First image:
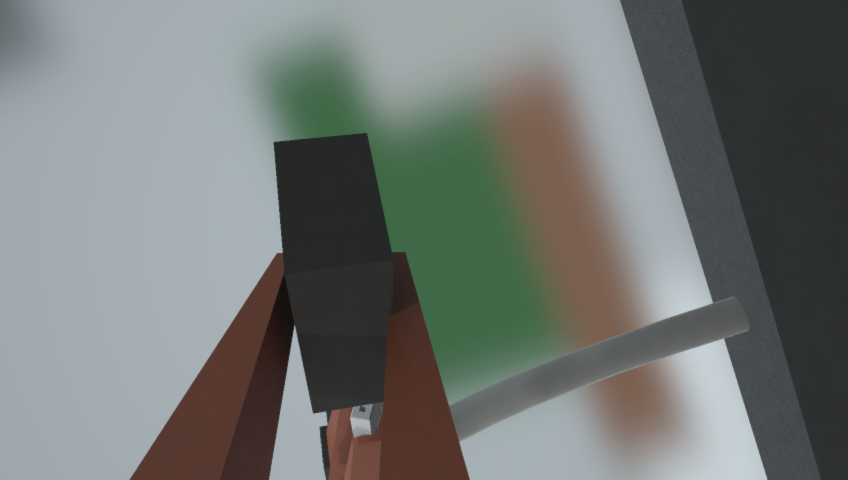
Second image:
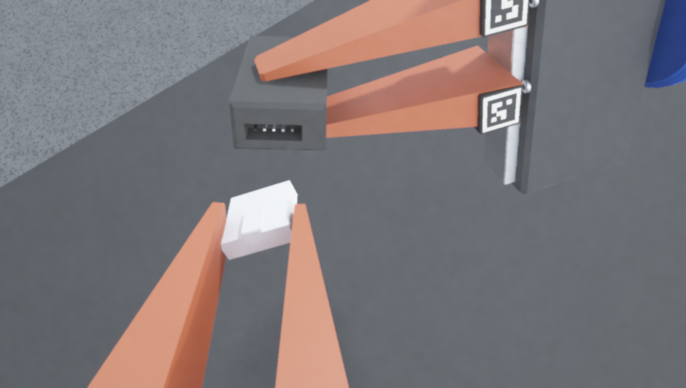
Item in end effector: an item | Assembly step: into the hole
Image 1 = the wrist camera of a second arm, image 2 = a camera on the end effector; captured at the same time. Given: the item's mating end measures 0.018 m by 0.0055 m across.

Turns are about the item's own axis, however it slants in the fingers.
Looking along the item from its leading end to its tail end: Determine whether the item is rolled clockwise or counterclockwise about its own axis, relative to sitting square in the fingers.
Clockwise
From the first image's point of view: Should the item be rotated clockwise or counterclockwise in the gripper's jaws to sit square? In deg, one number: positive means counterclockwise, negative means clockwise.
22
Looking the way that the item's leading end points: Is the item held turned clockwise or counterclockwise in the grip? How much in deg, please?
Counterclockwise, 22 degrees
